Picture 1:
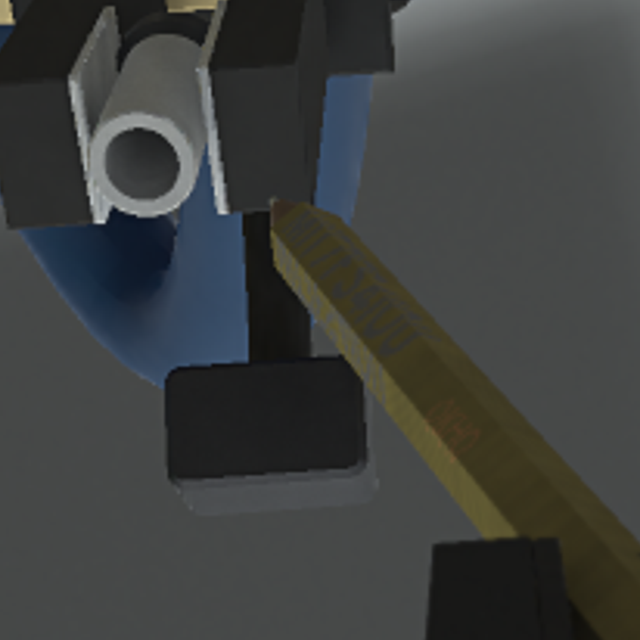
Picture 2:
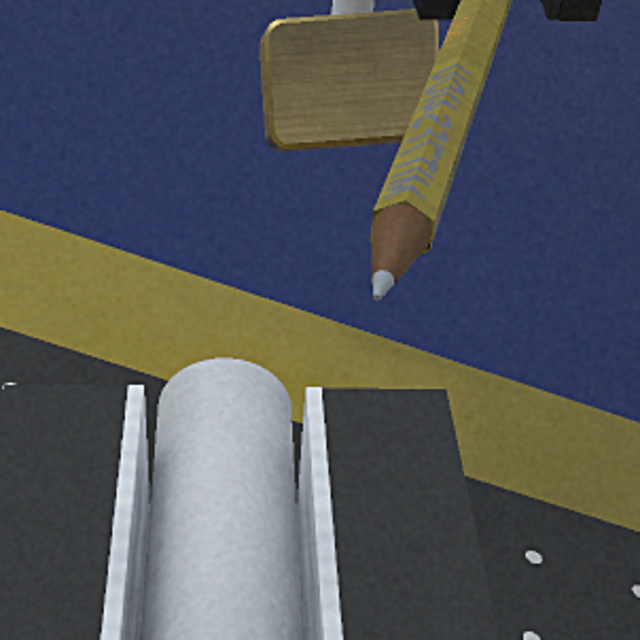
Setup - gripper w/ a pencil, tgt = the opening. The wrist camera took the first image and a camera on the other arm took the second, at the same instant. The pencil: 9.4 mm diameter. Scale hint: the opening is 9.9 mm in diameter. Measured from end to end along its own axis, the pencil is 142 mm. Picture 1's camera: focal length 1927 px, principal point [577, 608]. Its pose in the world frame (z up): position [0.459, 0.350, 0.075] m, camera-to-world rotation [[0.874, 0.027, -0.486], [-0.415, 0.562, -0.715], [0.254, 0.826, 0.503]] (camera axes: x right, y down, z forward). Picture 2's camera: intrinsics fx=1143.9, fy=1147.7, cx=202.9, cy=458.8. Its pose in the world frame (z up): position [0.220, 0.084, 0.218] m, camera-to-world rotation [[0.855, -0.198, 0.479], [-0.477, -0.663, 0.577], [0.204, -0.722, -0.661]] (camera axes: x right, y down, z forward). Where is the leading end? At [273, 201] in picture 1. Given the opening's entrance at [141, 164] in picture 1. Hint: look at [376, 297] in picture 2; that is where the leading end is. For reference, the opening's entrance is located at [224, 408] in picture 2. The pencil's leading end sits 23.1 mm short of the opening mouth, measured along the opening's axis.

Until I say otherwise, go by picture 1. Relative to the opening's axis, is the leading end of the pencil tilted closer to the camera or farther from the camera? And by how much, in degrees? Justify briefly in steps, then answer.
Leading end at [273, 201]
50 mm back along its center line: [391, 341]
If it were straight, that would be at [247, 364]
The difference has a component of 53.1 px closer to the camera
At about 9.19 px/mm, that's 53.1 / 9.19 = 5.8 mm
Its tail end leans asin(5.8 / 50) = 7° that way, so its leading end points farther from the camera
So: 7 deg farther
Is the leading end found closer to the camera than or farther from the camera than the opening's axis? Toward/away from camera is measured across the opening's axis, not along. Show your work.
Picture 1: leading end at [273, 201], opening at [141, 164]
Picture 2: leading end at [376, 297], opening at [224, 408]
Let g be the gap along the axis, d the offset away from picture 1's camera, and s the offset to the right in picture 1
s ≈ 16.9 mm
In picture 1 it looks -1.7 mm out along the axis: 0.33 g + 0.94 d - 0.09 s = -1.7
In picture 2 it looks 13.9 mm out along the axis: 0.65 g + 0.71 d + 0.28 s = 13.9
Solving: g = 23.2 mm, d = -8.3 mm
So: Closer
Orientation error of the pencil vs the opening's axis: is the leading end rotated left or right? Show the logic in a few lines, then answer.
Leading end at [273, 201]
50 mm back along its center line: [391, 341]
If it were straight, that would be at [247, 364]
The difference has a component of 132.6 px right
At about 10.03 px/mm, that's 132.6 / 10.03 = 13.2 mm
Its tail end leans asin(13.2 / 50) = 15° that way, so its leading end points left
So: Left
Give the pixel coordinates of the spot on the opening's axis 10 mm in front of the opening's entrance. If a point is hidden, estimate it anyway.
[133, 188]
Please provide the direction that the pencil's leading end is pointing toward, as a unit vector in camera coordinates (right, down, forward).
[-0.37, -0.46, 0.81]
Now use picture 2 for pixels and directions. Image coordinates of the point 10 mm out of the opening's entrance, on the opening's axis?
[225, 352]
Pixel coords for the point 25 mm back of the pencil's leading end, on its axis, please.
[413, 199]
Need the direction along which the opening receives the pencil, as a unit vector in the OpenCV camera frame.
[-0.02, 0.68, -0.73]
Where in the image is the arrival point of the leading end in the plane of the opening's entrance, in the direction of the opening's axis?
[395, 420]
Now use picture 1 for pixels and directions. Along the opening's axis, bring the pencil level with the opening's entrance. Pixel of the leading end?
[282, 144]
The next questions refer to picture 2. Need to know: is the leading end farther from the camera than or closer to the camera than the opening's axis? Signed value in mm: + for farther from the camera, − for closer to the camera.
+3.5
